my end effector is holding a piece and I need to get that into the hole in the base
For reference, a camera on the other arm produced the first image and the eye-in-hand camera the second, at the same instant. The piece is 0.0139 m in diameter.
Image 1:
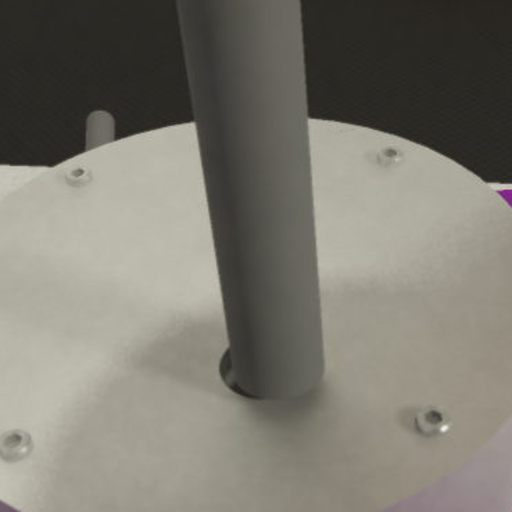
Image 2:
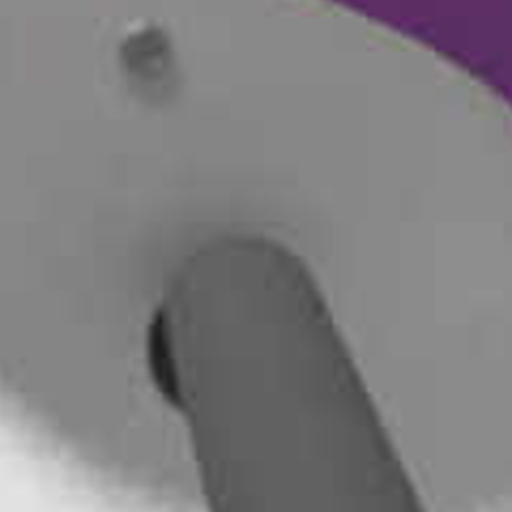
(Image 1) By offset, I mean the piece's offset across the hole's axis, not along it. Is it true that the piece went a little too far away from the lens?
No
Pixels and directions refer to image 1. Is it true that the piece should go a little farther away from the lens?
Yes
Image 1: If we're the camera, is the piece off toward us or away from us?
toward us
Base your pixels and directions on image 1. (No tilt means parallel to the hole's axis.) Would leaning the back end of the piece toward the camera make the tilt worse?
No
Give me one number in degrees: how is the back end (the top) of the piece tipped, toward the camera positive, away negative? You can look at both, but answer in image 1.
-5°
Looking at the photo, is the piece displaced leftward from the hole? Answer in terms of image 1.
No
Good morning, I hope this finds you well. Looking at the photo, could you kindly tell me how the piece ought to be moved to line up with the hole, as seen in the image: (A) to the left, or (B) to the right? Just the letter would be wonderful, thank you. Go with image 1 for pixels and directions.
A
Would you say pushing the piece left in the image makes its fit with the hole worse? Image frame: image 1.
No
